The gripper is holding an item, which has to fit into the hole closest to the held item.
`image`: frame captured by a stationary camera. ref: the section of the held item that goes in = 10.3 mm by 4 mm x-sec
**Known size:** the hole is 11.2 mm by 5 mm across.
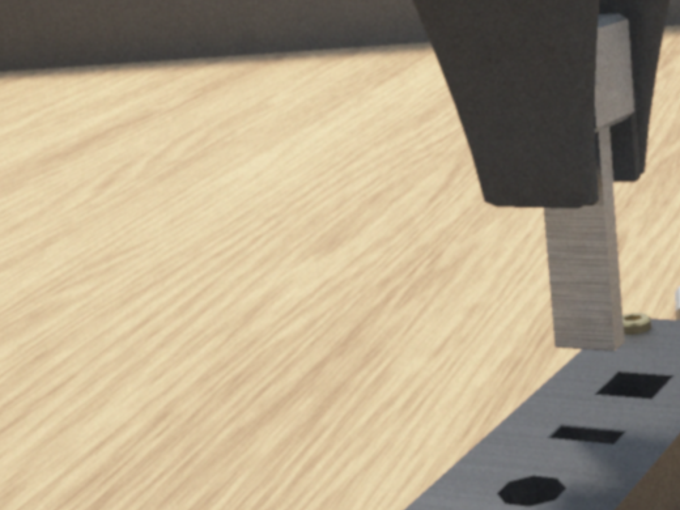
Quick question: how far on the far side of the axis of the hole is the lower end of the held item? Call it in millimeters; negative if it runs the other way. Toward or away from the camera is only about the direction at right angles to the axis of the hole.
4.0

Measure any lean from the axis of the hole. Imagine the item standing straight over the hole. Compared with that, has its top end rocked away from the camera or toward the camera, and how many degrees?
Away from the camera, 3 degrees.

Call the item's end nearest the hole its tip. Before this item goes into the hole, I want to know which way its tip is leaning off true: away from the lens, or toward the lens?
Toward the lens

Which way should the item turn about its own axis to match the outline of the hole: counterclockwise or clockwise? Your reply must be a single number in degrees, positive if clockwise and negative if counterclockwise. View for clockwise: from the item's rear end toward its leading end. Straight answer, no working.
0

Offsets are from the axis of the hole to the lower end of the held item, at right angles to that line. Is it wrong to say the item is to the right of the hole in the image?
No

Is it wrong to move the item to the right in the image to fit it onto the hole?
Yes

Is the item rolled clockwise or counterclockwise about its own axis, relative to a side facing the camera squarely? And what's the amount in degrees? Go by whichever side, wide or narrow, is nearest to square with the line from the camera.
Clockwise, 25°

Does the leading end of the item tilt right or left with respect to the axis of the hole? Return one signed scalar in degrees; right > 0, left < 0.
-1

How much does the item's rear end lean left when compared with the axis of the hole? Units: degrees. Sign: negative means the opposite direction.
-1

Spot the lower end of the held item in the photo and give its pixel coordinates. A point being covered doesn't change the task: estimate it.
[589, 346]

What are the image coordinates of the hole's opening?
[586, 434]

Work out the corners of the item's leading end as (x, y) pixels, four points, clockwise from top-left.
[554, 348], [565, 340], [624, 344], [614, 351]

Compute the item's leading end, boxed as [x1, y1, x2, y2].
[554, 340, 624, 351]

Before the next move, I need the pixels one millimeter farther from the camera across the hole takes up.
2.6

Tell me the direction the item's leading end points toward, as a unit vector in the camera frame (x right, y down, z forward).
[0.08, 0.96, 0.26]

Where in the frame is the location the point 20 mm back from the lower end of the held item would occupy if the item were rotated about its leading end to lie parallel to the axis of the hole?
[577, 224]

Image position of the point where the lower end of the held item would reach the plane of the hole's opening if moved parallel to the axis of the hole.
[597, 422]

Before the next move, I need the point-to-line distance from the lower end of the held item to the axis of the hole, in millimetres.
4.4 mm
